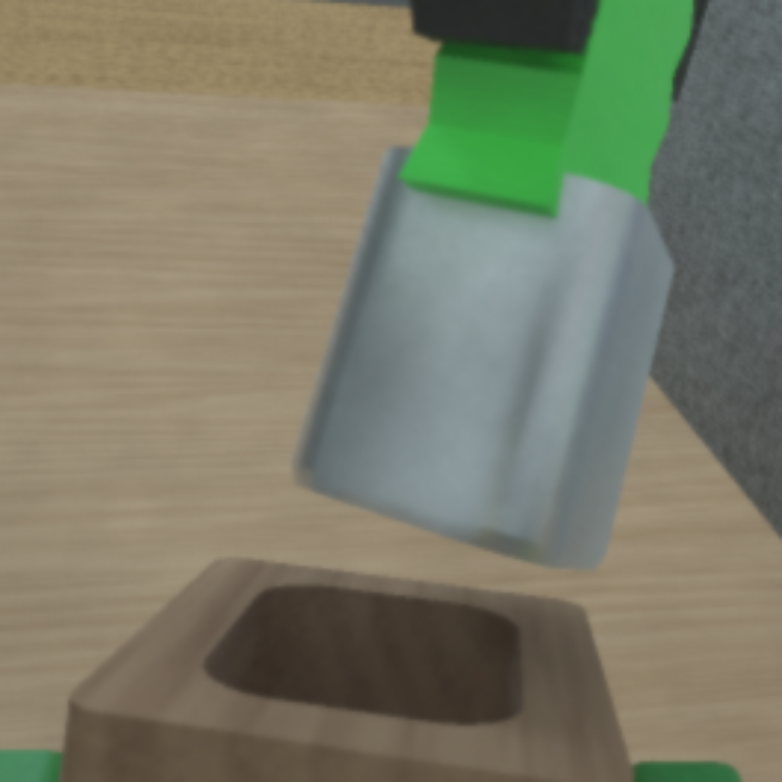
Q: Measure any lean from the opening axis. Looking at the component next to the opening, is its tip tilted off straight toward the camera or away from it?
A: Its tip is tilted off toward the camera.
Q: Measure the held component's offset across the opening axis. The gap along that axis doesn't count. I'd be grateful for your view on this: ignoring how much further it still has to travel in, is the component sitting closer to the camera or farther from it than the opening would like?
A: farther
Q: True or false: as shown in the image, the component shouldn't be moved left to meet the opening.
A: False
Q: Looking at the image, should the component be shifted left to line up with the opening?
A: Yes
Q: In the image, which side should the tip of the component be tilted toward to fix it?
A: Right
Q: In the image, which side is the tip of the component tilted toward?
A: Left
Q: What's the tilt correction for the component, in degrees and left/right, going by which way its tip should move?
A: 11° right
